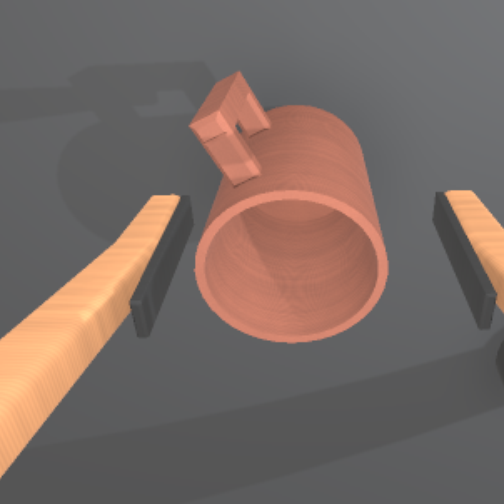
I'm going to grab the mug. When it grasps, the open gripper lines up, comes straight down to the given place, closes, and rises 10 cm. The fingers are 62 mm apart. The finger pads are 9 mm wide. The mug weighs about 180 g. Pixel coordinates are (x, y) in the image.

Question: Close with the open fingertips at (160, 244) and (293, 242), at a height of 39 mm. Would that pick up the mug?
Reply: Yes.
